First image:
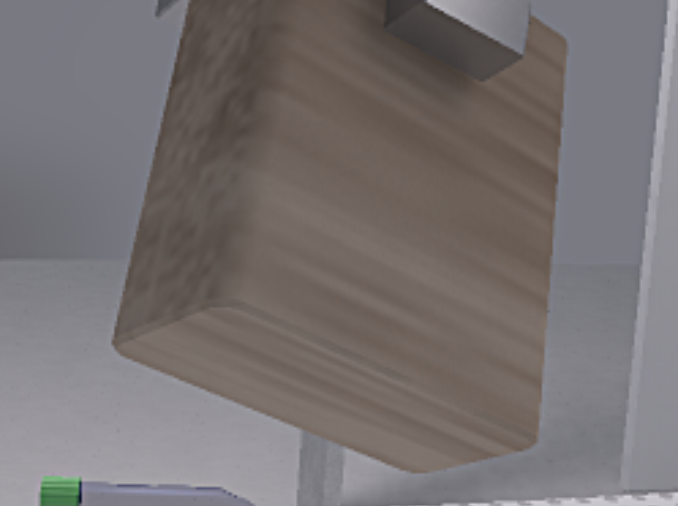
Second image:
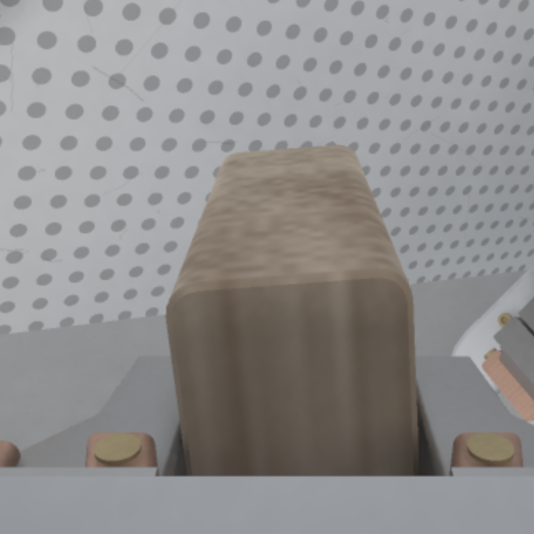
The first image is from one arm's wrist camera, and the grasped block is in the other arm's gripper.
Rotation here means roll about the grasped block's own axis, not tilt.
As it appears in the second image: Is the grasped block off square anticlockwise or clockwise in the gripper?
anticlockwise

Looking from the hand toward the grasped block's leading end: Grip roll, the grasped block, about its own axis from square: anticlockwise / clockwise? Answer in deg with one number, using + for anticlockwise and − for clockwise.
4

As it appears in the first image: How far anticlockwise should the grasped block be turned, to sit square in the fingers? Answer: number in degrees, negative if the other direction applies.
4

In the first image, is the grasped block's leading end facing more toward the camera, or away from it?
toward
